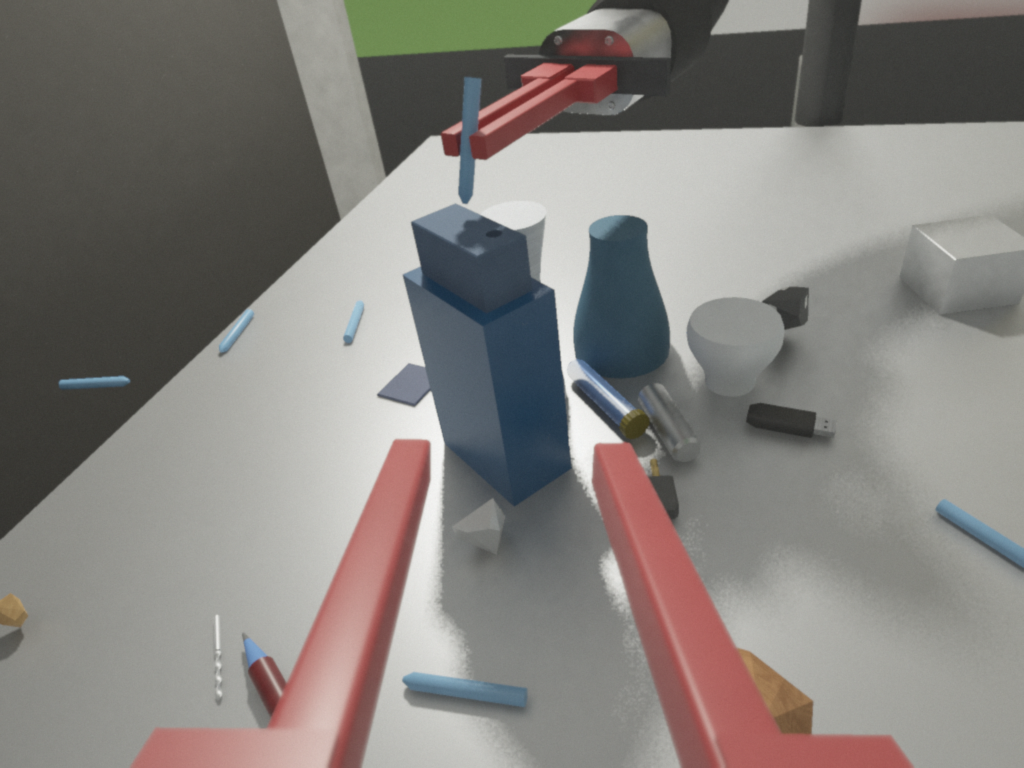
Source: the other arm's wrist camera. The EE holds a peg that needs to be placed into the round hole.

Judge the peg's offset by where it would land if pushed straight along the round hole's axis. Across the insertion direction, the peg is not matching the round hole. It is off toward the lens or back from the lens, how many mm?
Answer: Back from the lens, 26.3 mm.

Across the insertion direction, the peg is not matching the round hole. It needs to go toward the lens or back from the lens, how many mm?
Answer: Toward the lens, 26.3 mm.

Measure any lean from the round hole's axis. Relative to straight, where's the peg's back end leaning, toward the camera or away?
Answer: It's leaning away from the camera.

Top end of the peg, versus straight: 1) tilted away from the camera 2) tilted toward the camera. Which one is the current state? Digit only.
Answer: 1

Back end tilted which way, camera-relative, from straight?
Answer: Away from the camera.

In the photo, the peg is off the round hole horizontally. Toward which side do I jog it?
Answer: The right side

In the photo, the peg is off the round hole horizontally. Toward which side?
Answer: The left side

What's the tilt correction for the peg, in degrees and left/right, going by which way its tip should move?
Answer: 13° right
